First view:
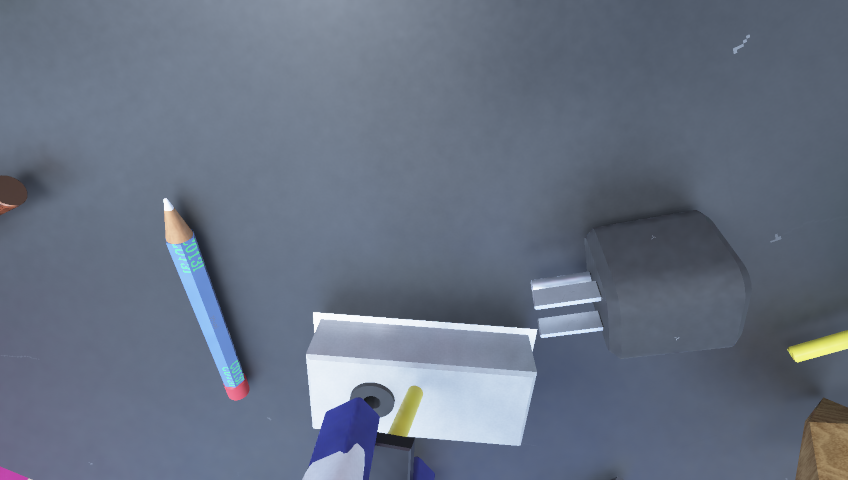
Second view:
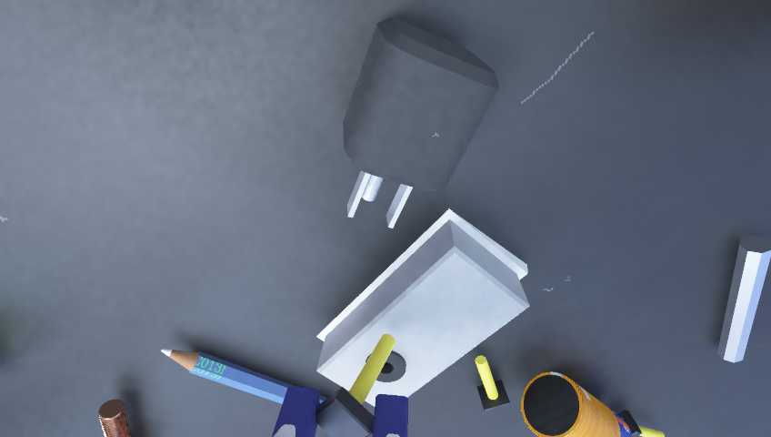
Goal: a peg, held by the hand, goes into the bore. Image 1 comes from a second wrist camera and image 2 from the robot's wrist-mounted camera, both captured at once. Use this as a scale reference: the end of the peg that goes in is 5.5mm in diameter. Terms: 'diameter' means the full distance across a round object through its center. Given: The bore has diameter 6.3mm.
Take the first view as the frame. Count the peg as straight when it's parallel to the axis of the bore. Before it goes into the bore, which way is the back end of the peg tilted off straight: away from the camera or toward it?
The back end is tilted 15° toward the camera.

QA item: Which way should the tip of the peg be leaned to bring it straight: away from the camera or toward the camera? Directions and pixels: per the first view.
The tip should be leaned 15° toward the camera.

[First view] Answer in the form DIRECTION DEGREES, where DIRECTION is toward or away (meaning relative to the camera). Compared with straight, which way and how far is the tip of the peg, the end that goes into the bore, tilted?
away 15

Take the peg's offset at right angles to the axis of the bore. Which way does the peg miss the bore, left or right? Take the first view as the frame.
right

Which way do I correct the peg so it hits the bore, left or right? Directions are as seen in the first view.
left

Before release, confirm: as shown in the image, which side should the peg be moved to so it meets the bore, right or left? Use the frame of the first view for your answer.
Left

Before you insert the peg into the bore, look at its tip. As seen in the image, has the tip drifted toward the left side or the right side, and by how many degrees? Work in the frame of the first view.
The right side, 10 degrees

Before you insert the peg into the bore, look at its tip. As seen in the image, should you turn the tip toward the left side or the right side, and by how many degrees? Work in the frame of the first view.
The left side, 10 degrees

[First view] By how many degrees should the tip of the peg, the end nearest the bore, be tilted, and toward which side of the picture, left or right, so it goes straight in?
10° to the left

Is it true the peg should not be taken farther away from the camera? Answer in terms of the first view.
No
